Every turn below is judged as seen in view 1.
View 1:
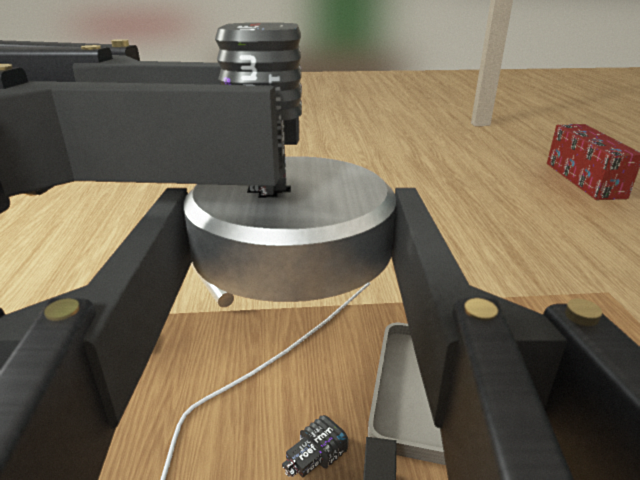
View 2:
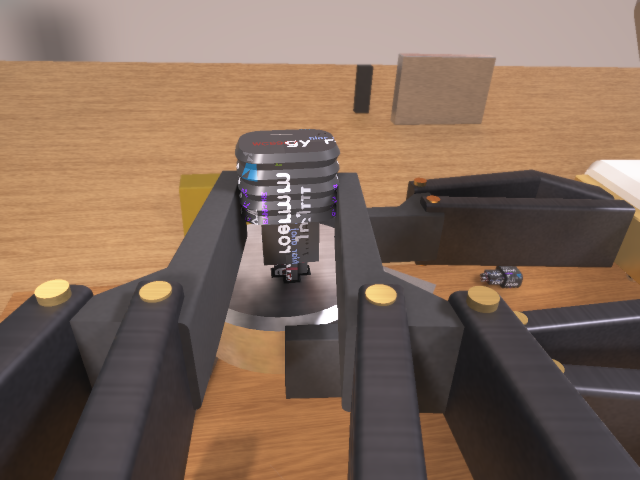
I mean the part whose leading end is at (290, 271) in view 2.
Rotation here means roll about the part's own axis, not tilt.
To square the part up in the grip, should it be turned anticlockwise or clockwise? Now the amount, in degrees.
clockwise, 8 degrees
